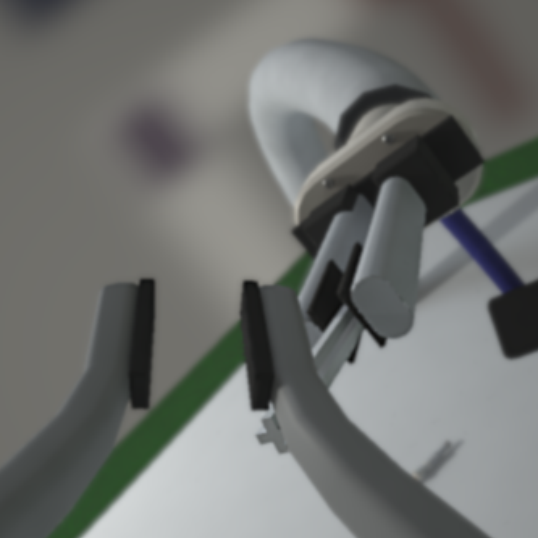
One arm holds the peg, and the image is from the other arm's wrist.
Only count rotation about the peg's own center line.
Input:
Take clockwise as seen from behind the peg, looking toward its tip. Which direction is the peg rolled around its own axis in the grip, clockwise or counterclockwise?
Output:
counterclockwise
